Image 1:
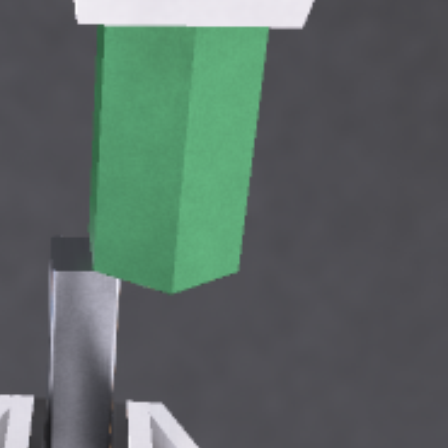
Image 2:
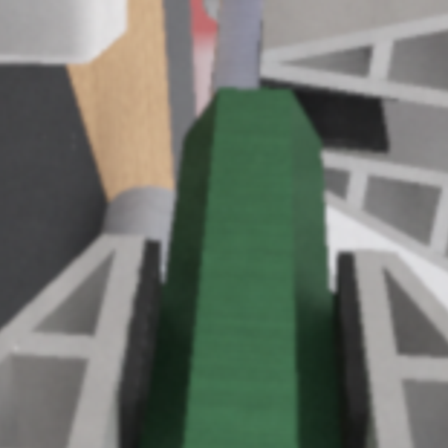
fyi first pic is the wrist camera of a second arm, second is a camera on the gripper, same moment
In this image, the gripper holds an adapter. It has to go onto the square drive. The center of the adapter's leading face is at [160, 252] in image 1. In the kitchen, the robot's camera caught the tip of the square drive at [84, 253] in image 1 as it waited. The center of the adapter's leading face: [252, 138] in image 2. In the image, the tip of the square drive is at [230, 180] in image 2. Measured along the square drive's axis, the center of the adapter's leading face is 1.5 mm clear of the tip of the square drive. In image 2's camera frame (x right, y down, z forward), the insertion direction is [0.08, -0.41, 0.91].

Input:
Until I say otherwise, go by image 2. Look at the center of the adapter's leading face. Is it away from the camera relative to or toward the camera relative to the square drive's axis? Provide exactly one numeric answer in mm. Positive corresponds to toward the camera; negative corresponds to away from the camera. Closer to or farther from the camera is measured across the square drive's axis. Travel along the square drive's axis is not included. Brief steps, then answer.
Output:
Image 2: leading end at [252, 138], square drive at [230, 180]
Image 1: leading end at [160, 252], square drive at [84, 253]
Let g be the gap along the axis, d the offset away from image 2's camera, and s the offset to the right in image 2
s ≈ 2.1 mm
In image 2 it looks -4.6 mm out along the axis: 0.59 g + 0.81 d - 0.01 s = -4.6
In image 1 it looks 0.4 mm out along the axis: 0.86 g - 0.03 d - 0.5 s = 0.4
Solving: g = 1.5 mm, d = -6.7 mm
Final answer: +6.7
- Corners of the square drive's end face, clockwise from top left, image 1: [50, 236], [115, 237], [121, 271], [51, 270]
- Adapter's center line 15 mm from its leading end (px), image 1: [172, 98]
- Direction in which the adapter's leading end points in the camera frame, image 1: [-0.02, 0.91, 0.42]
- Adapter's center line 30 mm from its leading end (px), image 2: [244, 348]
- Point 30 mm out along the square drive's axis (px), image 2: [215, 394]
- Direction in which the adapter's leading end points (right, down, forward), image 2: [0.08, -0.41, 0.91]
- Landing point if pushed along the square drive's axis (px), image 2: [252, 130]
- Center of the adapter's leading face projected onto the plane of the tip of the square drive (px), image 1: [159, 266]
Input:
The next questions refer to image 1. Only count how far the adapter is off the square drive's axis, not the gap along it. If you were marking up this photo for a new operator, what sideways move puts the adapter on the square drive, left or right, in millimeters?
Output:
Left, 7.0 mm
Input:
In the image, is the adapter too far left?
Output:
No
